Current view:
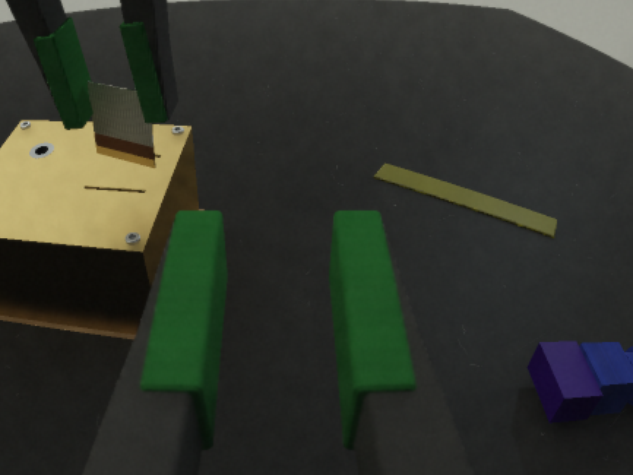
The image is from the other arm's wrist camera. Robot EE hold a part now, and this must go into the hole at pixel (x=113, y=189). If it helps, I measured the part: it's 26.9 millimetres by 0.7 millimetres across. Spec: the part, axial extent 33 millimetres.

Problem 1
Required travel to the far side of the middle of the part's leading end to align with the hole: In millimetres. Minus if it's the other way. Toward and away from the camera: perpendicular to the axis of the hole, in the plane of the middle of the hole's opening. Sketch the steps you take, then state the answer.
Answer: Leading end at (125, 160), hole at (113, 189)
Gap along the axis ≈ 17.4 mm
Pushed straight in, it lands at (131, 193)
Its miss has a component of 8.4 px to the near side
Scale that way ≈ 1.49 px/mm
Offset = 8.4 / 1.49 = 5.6 mm
So: 5.6
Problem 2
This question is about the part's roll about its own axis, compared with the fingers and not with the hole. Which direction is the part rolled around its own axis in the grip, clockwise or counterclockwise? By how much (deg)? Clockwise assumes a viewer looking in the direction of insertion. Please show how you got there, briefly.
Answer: Across its leading end, its midline runs from (98, 153) to (154, 167)
Square in the fingers, that would run from (95, 157) to (156, 163)
So it's rolled about 13° clockwise
So: clockwise, 13 deg
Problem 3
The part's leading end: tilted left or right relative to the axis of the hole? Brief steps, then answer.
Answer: Leading end at (125, 160)
30 mm back along its center line: (118, 94)
If it were straight, that would be at (114, 94)
The difference has a component of 4.3 px right
At about 2.75 px/mm, that's 4.3 / 2.75 = 1.6 mm
Its back end leans asin(1.6 / 30) = 3° that way, so its leading end points left
So: left
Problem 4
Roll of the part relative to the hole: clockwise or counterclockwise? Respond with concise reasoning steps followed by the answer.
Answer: Across its leading end, its midline runs from (98, 153) to (154, 167)
Matched to the hole, that would run from (95, 157) to (156, 163)
So it's rolled about 13° clockwise
So: clockwise
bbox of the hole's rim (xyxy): [83, 185, 145, 192]
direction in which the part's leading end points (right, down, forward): [-0.08, 0.67, 0.74]
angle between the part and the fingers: 10 deg
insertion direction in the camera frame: [-0.03, 0.67, 0.74]
